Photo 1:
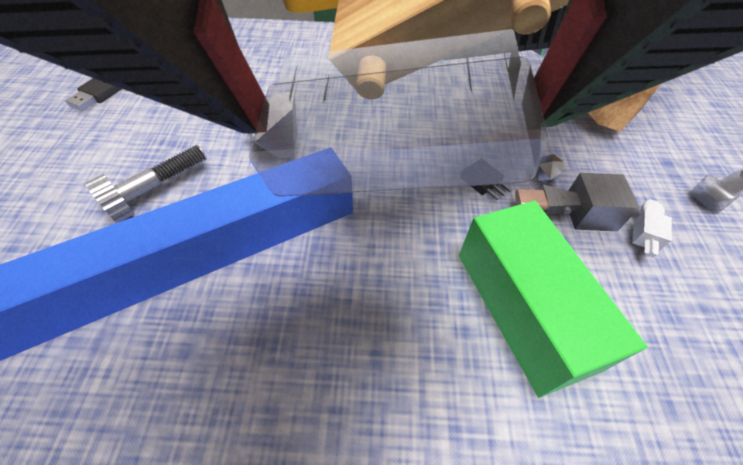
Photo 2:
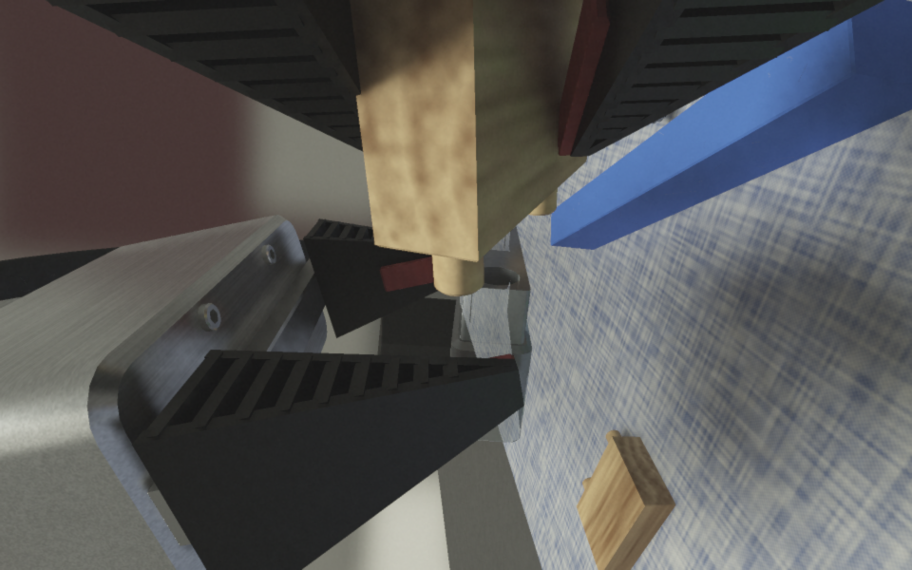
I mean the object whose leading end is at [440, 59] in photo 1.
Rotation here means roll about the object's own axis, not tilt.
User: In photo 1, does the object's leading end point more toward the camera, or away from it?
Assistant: toward
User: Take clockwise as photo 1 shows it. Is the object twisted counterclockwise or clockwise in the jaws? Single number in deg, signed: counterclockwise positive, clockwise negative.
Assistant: 23
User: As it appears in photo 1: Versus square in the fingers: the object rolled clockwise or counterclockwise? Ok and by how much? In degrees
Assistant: 23° counterclockwise
